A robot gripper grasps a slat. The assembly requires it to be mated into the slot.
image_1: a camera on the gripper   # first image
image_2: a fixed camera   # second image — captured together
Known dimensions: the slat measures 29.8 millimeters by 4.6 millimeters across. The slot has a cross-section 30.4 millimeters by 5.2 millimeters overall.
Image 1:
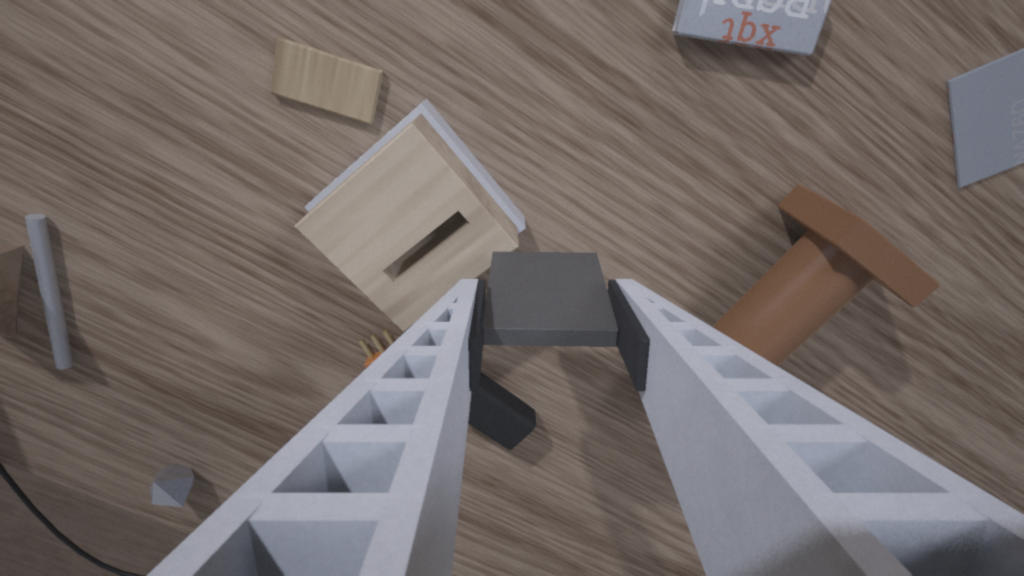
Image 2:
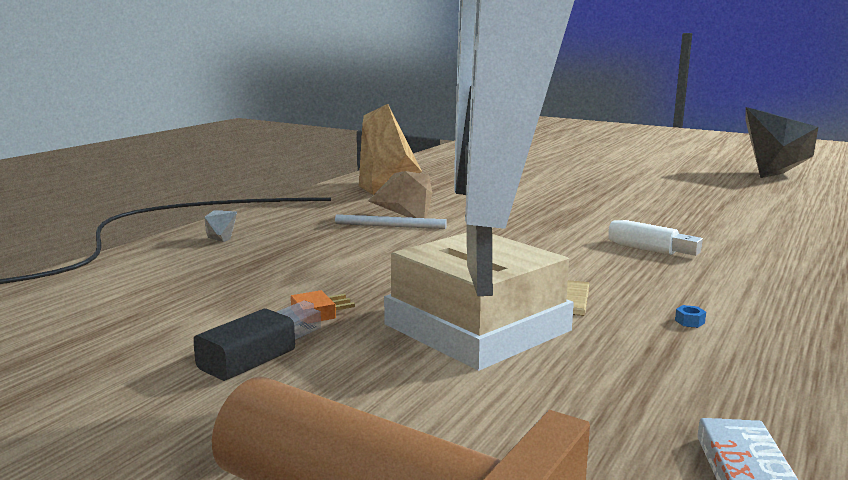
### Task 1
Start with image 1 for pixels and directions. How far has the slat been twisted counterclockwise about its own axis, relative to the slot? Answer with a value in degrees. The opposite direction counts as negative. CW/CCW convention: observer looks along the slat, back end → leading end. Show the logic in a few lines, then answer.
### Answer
Across its leading end, its midline runs from x=492, y=258 to x=596, y=259
Matched to the slot, that would run from x=504, y=286 to x=586, y=229
So it's rolled about 39° clockwise
=> -39

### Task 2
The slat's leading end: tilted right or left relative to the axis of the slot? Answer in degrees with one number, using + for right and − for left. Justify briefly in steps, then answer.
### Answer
Leading end at x=544, y=259
30 mm back along its center line: x=548, y=312
If it were straight, that would be at x=552, y=309
The difference has a component of 4.0 px left
At about 4.16 px/mm, that's 4.0 / 4.16 = 1.0 mm
Its back end leans asin(1.0 / 30) = 2° that way, so its leading end points right
=> 2

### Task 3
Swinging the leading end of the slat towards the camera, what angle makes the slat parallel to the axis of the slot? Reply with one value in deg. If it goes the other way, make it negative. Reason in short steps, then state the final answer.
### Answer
If it were straight, the slat would be seen about 24° from end-on
It's seen about 26° from end-on
Its back end leans 26 - 24 = 2° away from the camera, so its leading end points towards the camera
=> -2

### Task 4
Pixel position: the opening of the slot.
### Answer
x=425, y=247

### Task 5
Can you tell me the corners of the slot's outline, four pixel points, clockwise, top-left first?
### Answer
x=382, y=270, x=458, y=210, x=470, y=223, x=394, y=282

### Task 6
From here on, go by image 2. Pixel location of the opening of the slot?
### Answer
x=472, y=259

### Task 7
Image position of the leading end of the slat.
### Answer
x=479, y=280

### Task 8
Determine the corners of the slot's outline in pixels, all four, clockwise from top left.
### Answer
x=438, y=250, x=448, y=247, x=508, y=268, x=497, y=271

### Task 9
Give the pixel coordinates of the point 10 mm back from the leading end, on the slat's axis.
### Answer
x=478, y=249

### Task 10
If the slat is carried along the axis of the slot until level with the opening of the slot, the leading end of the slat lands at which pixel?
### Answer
x=478, y=295

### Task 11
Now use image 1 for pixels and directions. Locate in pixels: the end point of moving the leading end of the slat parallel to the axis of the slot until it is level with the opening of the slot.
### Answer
x=543, y=252
